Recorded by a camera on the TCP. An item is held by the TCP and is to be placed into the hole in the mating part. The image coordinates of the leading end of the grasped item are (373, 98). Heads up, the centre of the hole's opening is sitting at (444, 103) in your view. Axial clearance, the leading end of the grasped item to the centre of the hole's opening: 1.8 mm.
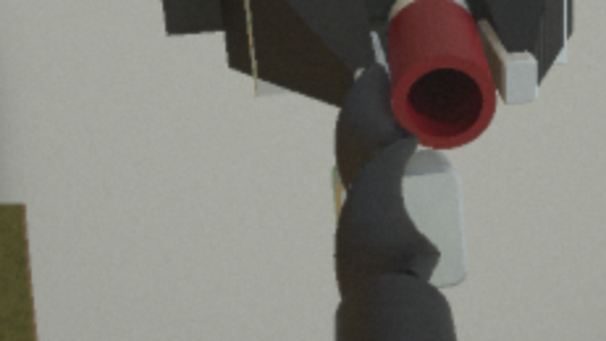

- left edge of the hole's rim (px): (405, 107)
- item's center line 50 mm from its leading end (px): (387, 259)
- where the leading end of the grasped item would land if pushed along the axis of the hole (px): (372, 93)
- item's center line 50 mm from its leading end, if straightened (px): (378, 272)
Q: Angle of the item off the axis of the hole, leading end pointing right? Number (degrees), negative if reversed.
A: -1
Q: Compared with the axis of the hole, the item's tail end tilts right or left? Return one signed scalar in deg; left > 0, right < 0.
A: -1
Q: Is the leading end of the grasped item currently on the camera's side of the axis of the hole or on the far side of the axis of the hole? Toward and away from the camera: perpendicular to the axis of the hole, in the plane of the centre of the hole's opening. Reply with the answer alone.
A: camera's side
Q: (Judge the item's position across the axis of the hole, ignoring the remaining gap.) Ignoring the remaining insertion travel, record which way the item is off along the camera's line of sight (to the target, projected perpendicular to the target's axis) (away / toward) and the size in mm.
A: Toward, 3.2 mm
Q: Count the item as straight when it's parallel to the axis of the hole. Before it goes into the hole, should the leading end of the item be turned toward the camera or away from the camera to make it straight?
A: toward
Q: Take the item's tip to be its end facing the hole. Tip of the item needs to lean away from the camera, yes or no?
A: No
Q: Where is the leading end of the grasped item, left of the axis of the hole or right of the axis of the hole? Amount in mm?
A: left, 11.6 mm
